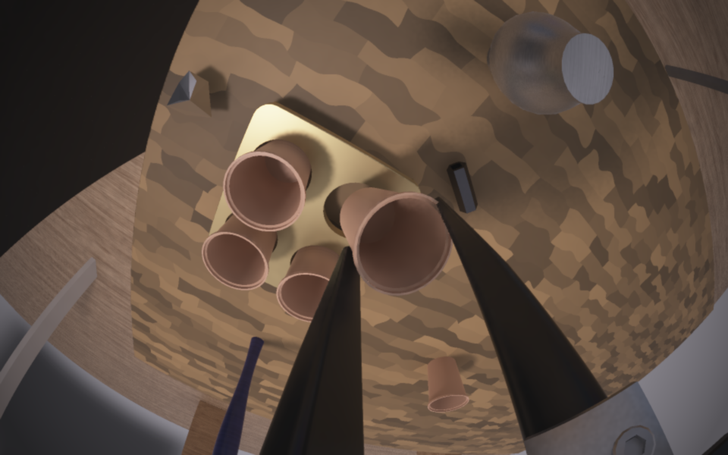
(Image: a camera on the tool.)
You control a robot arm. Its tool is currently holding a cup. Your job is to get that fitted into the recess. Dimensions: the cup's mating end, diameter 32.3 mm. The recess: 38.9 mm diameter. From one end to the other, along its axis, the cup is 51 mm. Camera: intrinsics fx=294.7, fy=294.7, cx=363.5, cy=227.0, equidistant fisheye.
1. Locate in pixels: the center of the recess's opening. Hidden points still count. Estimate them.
(355,212)

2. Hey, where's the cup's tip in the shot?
(368,216)

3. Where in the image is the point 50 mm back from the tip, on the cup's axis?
(406,246)

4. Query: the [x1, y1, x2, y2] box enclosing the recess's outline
[323, 182, 387, 239]

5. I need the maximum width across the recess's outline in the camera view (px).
64 px

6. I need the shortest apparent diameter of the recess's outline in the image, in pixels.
56 px

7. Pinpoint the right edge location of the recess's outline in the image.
(387,213)

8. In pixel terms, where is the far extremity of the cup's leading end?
(369,244)

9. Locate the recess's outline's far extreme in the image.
(354,239)

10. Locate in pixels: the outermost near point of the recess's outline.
(356,182)

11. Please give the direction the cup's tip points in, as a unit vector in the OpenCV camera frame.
[-0.28, -0.27, 0.92]

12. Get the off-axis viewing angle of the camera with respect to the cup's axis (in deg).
22 degrees

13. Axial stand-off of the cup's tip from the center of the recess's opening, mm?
14.5 mm

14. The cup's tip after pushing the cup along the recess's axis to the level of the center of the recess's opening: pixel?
(368,204)

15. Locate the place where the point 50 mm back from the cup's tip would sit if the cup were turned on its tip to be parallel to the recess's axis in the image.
(368,276)

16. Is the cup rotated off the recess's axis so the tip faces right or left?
Left

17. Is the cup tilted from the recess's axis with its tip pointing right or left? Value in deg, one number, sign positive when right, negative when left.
-16

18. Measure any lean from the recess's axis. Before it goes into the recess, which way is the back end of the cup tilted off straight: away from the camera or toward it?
The back end is tilted 16° toward the camera.

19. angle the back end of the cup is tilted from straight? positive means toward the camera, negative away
+16°

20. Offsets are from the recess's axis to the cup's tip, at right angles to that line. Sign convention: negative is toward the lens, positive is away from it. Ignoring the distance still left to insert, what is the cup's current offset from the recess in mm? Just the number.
-5.6

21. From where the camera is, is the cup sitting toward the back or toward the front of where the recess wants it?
front
